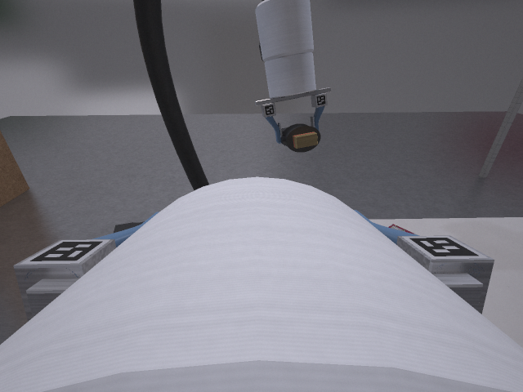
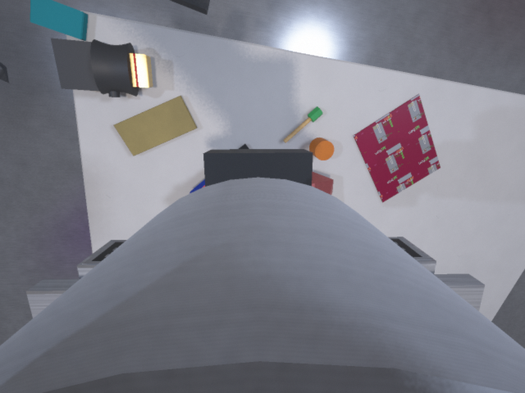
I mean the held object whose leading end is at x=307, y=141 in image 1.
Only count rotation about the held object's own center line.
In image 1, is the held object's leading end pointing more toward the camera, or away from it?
Toward

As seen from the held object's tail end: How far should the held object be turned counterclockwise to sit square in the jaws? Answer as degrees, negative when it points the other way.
-0.7

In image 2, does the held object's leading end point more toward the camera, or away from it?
Away
